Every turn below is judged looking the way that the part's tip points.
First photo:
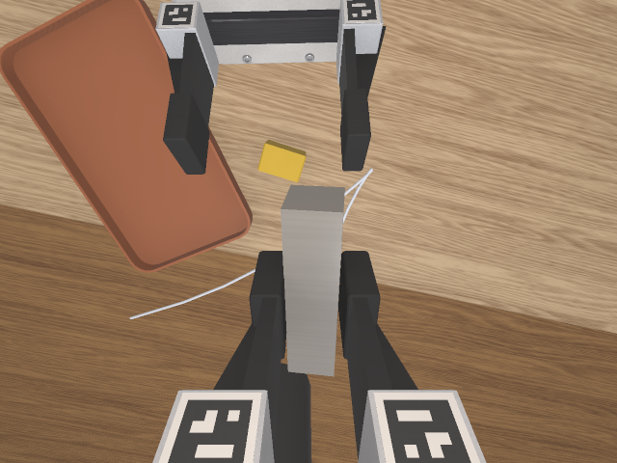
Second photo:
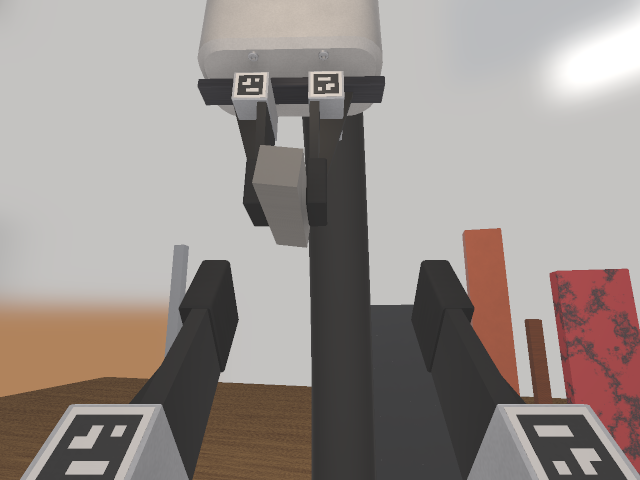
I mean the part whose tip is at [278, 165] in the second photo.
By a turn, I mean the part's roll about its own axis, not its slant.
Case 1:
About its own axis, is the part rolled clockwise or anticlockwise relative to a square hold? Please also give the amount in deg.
7 degrees anticlockwise
